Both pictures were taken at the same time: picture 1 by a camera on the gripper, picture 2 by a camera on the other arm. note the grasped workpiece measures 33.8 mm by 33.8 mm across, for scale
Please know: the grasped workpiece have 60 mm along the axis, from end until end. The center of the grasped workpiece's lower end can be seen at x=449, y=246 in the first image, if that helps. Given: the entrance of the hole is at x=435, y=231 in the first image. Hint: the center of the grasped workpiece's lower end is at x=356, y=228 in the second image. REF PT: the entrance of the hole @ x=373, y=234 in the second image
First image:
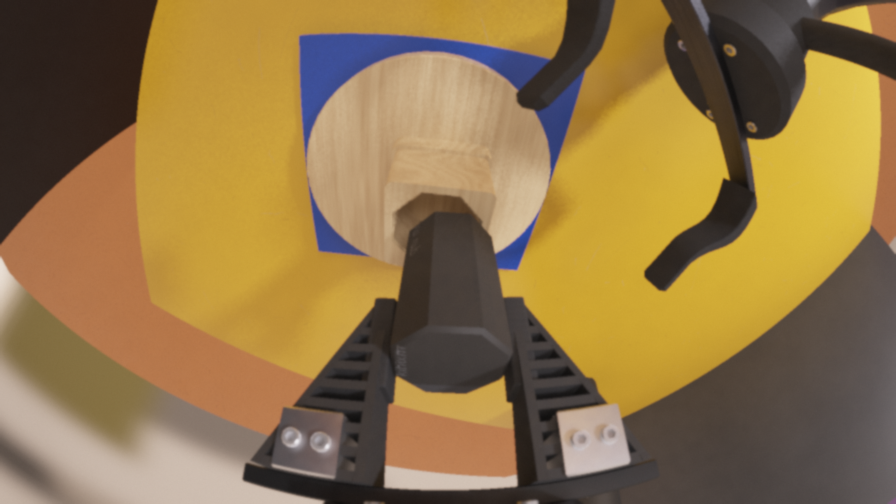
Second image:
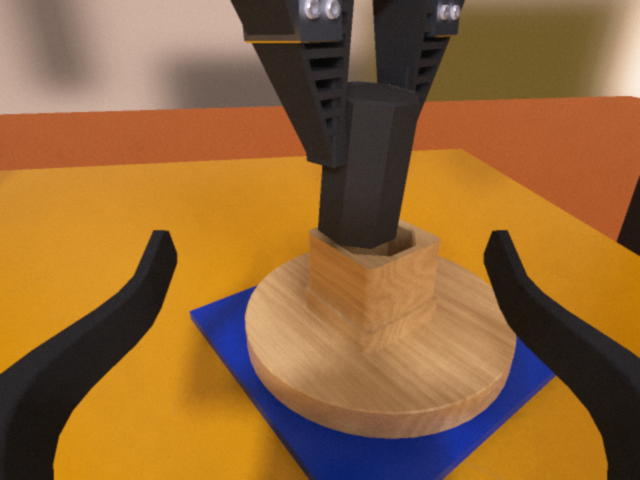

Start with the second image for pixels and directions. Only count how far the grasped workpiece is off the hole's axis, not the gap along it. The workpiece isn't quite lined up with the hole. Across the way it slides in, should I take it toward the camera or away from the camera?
away
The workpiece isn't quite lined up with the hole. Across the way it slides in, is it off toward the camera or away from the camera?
toward
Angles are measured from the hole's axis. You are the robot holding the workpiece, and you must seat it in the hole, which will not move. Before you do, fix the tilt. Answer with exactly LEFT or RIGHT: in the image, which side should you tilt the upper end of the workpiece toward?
LEFT
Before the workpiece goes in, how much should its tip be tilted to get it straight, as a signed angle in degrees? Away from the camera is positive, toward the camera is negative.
-4°
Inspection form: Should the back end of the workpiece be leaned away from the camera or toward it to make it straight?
The back end should be leaned 4° away from the camera.
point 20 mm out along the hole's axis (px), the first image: x=434, y=264
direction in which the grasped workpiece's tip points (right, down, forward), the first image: [0.00, -0.59, 0.81]
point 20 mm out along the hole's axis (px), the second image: x=375, y=193
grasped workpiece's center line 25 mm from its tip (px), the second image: x=363, y=176
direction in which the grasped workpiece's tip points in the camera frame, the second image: [-0.08, 0.86, 0.51]
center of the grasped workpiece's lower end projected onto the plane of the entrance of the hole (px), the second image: x=356, y=235
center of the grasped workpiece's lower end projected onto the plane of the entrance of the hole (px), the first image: x=449, y=240
